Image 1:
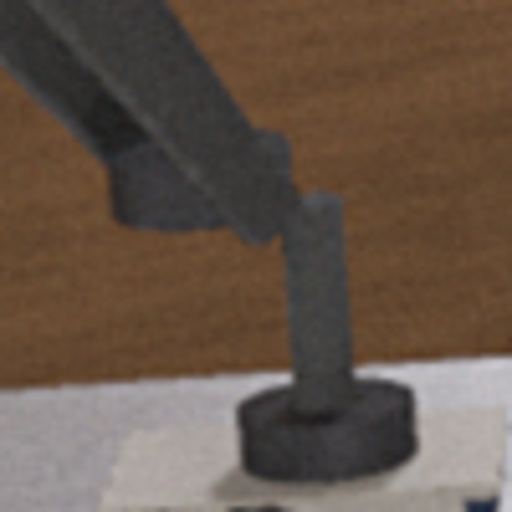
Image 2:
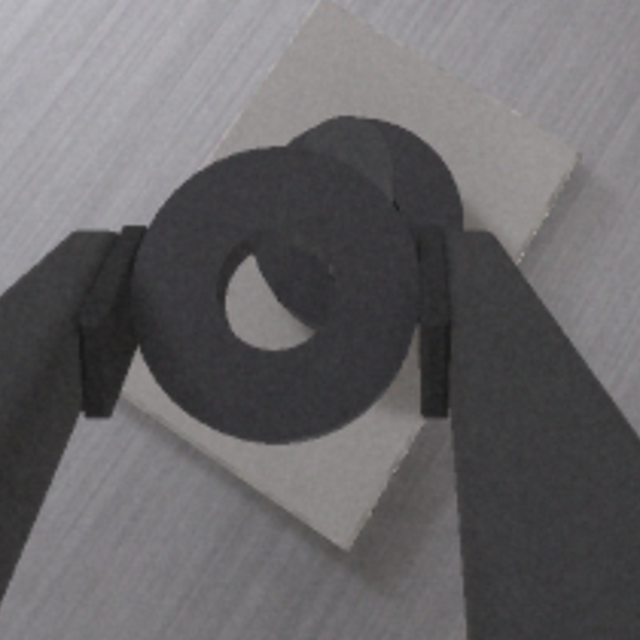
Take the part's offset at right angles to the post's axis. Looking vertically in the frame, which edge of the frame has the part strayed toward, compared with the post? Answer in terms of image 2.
The bottom edge

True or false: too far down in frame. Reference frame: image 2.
True

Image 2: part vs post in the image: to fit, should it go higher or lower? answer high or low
high

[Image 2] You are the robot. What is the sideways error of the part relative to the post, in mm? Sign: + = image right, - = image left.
-5.8 mm

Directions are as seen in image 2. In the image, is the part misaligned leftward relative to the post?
Yes

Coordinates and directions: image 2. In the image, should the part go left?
No
